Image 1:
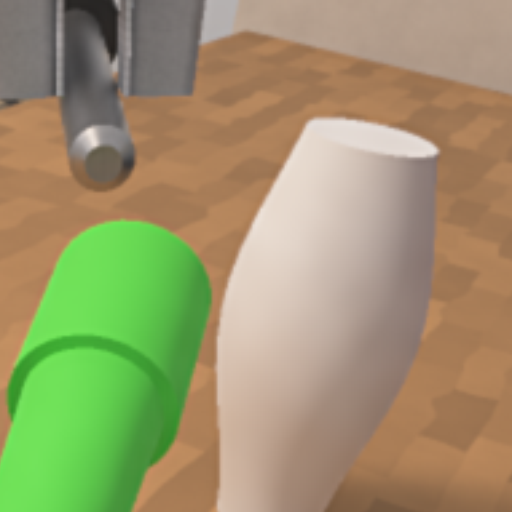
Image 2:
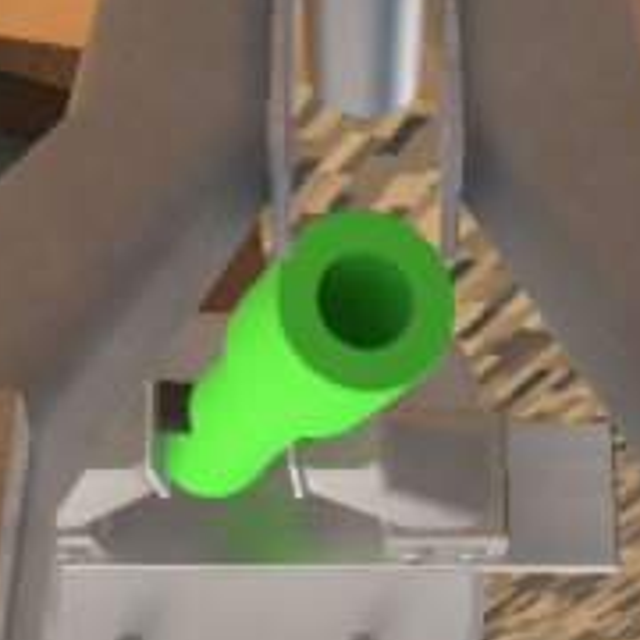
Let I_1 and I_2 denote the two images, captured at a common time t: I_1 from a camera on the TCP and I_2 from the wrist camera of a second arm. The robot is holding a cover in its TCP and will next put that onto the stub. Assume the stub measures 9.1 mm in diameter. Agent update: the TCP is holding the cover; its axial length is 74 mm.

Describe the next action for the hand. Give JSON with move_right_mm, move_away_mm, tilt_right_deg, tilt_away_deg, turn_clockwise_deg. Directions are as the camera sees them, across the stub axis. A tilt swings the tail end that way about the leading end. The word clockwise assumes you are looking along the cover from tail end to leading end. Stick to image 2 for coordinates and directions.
{"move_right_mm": 0.0, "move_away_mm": 0.0, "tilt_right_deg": 15, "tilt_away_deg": -9, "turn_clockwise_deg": 0}
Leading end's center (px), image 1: (132, 292)
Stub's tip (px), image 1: (103, 163)
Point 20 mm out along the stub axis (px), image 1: (115, 218)
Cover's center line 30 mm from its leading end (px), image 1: (76, 455)
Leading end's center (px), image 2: (365, 299)
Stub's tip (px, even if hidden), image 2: (365, 77)
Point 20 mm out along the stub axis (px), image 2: (365, 193)
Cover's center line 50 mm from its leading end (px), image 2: (253, 400)
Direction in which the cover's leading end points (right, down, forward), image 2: [0.26, -0.39, -0.88]
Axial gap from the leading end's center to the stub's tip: 42.7 mm
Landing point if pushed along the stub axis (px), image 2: (365, 77)
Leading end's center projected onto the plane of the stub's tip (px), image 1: (103, 163)
